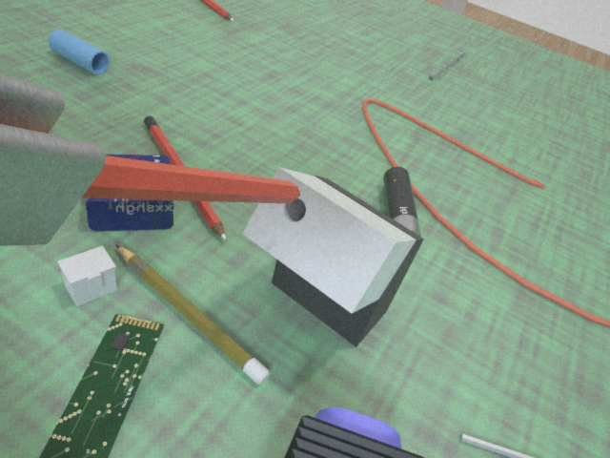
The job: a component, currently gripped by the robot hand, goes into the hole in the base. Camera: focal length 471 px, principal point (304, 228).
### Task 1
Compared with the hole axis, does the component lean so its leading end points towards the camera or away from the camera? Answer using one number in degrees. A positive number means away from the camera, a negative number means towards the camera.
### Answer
2

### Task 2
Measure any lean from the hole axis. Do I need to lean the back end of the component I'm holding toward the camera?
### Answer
No.

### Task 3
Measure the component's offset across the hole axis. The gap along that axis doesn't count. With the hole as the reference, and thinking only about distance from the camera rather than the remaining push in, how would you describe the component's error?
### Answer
Closer to the camera than the target

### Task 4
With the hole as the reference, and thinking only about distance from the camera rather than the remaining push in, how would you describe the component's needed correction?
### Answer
Further from the camera

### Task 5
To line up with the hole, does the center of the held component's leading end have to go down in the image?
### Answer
yes

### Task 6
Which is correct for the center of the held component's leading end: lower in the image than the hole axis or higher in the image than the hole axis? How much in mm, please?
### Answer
6 mm higher
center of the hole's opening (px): (294, 209)
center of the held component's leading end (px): (300, 193)
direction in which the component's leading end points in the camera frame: [0.37, -0.04, 0.93]
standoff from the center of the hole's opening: 8 mm
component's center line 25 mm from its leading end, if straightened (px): (268, 187)
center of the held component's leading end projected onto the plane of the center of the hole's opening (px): (309, 194)
